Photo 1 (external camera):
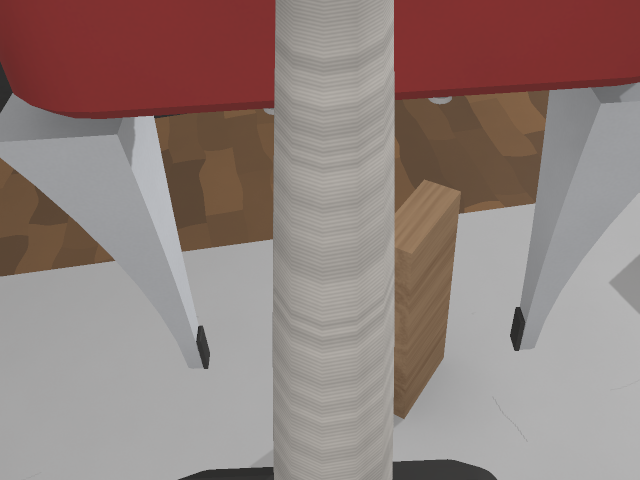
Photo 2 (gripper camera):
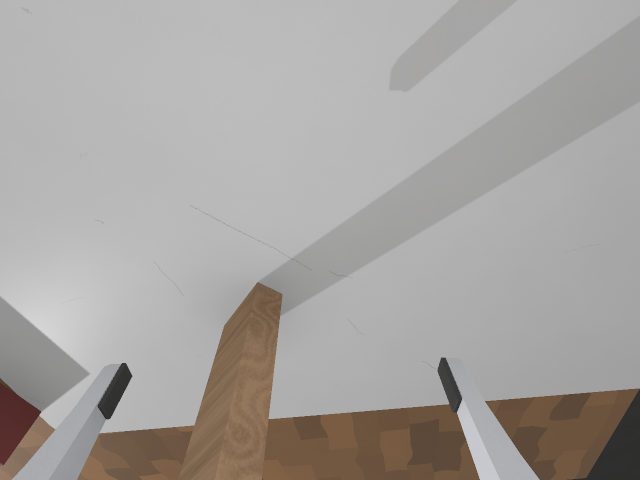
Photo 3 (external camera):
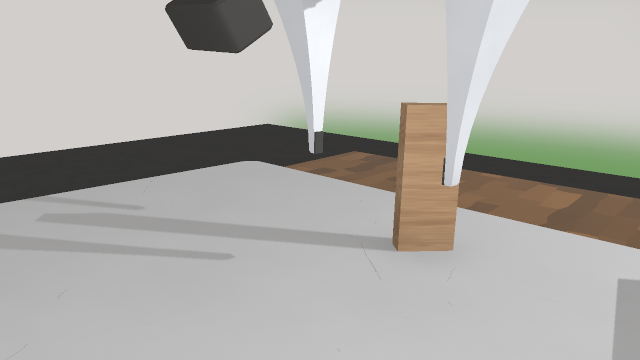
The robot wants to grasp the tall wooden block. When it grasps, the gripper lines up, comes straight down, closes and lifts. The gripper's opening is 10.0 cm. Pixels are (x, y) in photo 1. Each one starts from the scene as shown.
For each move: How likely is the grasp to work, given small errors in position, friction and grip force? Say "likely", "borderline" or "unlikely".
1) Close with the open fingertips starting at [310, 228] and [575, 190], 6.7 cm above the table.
unlikely
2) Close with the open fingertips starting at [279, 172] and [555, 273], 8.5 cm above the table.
likely
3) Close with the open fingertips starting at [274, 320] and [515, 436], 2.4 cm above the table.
likely
